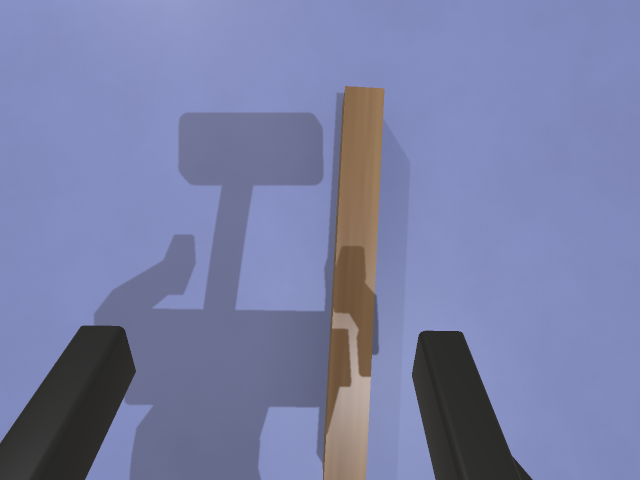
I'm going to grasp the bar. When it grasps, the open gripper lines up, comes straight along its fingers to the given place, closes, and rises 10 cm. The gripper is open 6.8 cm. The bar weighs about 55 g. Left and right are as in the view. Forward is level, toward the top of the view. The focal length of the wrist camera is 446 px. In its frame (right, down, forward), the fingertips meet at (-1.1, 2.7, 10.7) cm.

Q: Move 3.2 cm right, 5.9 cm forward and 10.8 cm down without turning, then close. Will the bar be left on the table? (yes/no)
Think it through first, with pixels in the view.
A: Open fingertips: (292, 191) and (429, 193)
Their height above the table: 1.7 cm
Way in: clear.
The fingers overlap it by 1.4 cm from their tips.
Width at the pads: 1.9 cm
Once gripped, the pads press on it head-on.
Weight: about 55 g
Center of mass: (352, 280)
The pads can hold that.
Answer: no

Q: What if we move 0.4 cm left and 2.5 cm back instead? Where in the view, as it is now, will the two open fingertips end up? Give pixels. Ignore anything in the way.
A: (109, 457) and (398, 461)

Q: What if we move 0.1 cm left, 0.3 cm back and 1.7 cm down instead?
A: (153, 351) and (398, 354)

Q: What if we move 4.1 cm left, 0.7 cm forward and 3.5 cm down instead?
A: (47, 310) and (261, 313)

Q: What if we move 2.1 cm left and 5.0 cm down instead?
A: (130, 326) and (325, 329)

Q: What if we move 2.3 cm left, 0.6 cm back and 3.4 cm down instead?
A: (103, 352) and (319, 355)

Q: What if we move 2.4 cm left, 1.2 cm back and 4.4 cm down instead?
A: (112, 365) and (315, 369)

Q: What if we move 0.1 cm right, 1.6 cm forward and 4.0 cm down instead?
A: (185, 279) and (389, 282)
